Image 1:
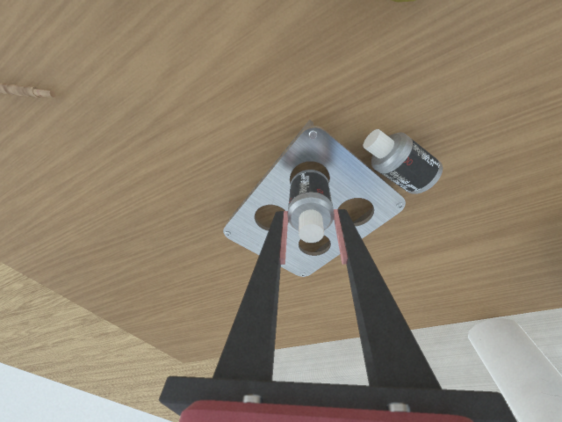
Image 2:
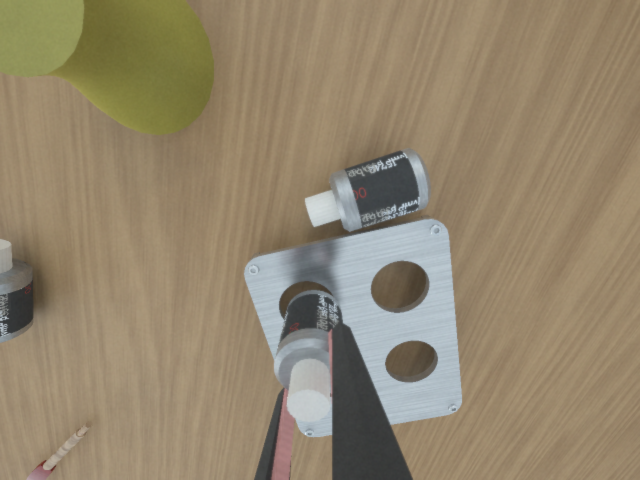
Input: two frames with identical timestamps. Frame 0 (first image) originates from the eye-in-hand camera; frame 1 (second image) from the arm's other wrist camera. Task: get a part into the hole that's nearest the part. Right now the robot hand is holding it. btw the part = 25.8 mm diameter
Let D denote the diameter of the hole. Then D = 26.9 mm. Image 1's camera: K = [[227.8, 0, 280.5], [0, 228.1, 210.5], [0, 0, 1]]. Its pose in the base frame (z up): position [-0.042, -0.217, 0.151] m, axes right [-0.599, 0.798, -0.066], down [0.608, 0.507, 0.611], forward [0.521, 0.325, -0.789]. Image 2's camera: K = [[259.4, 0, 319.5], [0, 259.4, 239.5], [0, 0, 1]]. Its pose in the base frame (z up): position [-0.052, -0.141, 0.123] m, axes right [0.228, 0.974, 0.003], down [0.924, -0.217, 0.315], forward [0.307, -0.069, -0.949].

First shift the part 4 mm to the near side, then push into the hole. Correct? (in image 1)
Yes. It's already straight, so go ahead.
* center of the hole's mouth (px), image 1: [309, 179]
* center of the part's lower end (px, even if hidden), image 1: [309, 185]
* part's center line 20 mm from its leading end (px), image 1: [310, 202]
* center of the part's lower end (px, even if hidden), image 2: [314, 312]
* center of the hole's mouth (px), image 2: [307, 306]
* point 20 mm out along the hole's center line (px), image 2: [305, 334]
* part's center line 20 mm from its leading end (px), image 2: [312, 341]
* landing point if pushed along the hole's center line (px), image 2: [314, 311]
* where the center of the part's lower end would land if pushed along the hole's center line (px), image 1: [309, 185]
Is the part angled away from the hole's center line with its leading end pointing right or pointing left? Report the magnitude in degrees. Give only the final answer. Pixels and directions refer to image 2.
1.1 deg right
